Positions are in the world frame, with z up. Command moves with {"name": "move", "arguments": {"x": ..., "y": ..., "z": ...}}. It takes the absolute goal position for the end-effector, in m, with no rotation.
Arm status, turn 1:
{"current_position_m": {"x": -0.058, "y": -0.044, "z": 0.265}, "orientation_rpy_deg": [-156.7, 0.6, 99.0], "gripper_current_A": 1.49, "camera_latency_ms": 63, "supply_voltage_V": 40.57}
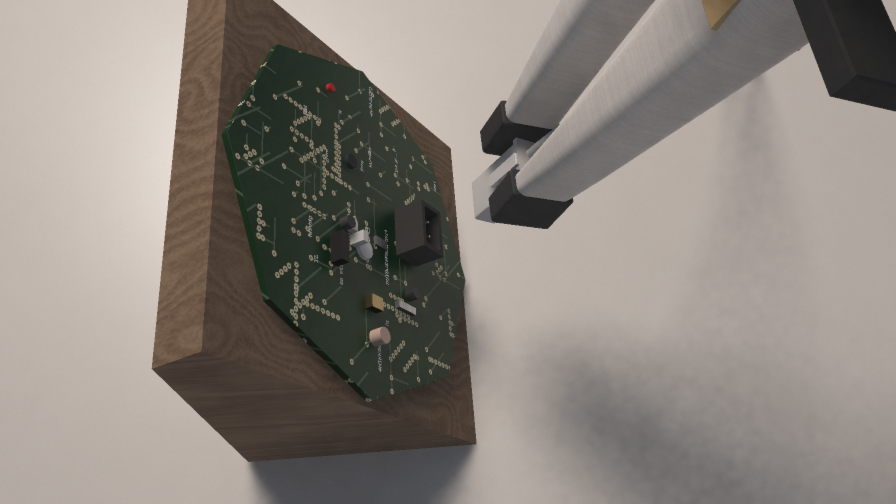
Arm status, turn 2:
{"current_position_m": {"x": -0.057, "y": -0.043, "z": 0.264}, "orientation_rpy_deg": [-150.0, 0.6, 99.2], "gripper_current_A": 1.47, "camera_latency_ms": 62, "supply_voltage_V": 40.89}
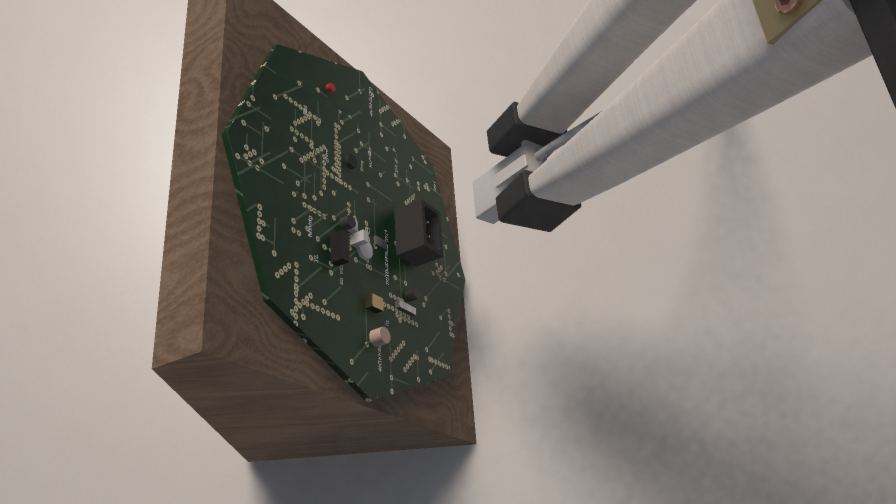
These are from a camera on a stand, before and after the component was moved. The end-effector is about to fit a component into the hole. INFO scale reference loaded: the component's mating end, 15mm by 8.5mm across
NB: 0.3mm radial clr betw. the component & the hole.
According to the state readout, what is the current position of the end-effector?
{"x": -0.057, "y": -0.043, "z": 0.264}
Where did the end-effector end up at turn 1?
{"x": -0.058, "y": -0.044, "z": 0.265}
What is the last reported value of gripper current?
1.47 A
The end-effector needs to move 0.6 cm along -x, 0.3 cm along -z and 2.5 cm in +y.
{"name": "move", "arguments": {"x": -0.063, "y": -0.018, "z": 0.261}}
